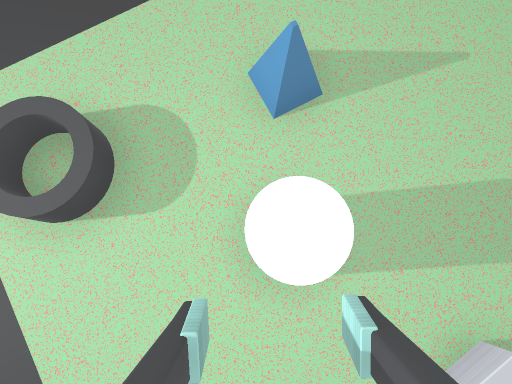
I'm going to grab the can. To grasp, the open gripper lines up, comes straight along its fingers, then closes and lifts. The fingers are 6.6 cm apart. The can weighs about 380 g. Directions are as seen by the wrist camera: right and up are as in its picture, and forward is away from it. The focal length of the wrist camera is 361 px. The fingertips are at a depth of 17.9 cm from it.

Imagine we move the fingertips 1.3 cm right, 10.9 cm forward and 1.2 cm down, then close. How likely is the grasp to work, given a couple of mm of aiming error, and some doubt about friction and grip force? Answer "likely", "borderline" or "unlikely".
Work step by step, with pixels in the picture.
Open fingertips: [242, 286] and [325, 283]
Their height above the table: 5.7 cm
Way in: clear.
The fingers overlap it by 2.0 cm from their tips.
They only catch its edge, so the first finger pushes it aside.
Answer: unlikely

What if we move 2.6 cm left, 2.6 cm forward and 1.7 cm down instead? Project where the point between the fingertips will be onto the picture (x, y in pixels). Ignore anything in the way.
[226, 330]

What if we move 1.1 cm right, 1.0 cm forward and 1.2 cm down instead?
[294, 333]

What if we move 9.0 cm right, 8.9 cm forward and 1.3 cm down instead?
[390, 293]

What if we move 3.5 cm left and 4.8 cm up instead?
[205, 219]
